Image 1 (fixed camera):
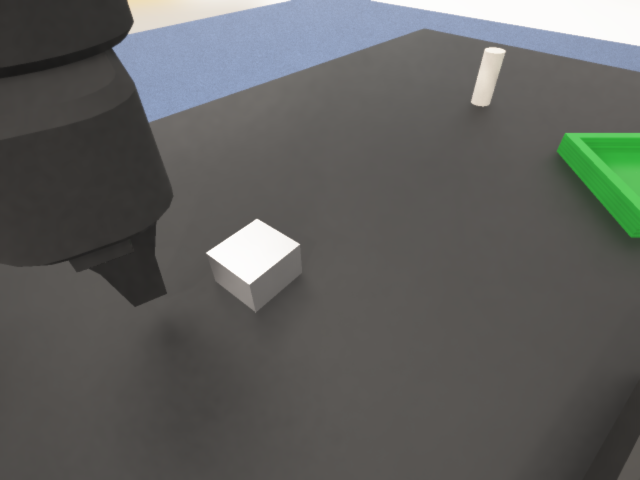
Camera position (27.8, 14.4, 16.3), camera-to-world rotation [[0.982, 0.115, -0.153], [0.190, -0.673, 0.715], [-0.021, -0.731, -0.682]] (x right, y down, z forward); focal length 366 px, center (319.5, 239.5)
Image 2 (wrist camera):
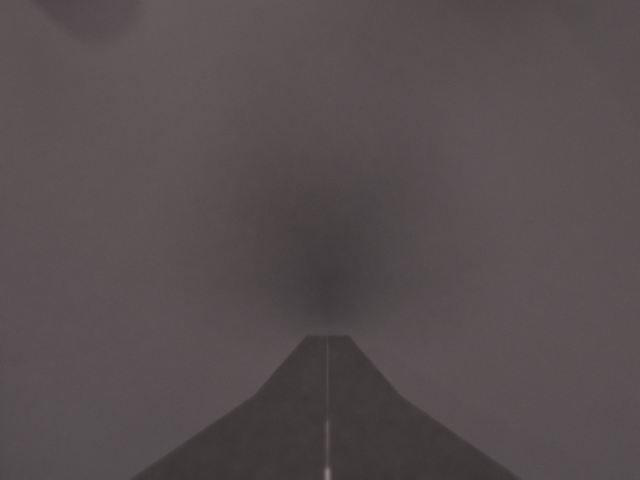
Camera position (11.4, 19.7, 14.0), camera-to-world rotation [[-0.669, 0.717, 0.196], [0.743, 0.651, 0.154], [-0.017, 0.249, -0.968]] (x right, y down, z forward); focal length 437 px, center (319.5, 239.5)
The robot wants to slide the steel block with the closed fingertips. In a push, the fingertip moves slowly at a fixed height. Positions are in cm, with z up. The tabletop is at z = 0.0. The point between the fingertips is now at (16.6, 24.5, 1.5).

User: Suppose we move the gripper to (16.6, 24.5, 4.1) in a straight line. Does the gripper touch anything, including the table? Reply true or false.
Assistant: false
